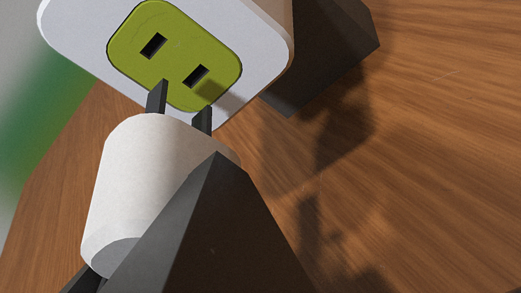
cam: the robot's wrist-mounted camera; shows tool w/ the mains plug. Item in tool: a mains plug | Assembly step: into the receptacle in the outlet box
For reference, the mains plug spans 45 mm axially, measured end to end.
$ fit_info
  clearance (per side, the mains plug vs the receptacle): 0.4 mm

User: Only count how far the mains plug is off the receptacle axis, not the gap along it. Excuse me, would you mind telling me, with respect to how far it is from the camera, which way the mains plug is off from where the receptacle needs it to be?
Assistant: Too far from the camera
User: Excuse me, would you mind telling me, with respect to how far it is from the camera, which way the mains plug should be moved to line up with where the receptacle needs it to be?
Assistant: Nearer the camera
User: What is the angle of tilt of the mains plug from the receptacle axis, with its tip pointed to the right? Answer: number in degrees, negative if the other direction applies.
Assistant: -6
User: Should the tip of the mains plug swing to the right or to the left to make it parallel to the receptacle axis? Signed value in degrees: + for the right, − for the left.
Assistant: +6
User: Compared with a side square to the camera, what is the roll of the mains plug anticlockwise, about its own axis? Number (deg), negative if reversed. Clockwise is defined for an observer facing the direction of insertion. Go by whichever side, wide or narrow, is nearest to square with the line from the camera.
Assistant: -32
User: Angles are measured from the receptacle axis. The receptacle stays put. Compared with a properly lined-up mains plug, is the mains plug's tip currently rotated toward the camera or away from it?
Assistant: The tip is rotated 3° toward the camera.
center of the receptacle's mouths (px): (175, 61)
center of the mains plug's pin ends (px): (180, 99)
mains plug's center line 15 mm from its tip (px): (176, 145)
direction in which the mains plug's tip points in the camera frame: [-0.05, -0.74, 0.67]
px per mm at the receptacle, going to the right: 4.2
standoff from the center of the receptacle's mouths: 8.5 mm
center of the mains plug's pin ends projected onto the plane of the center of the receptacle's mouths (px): (185, 79)
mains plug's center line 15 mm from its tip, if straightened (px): (170, 141)
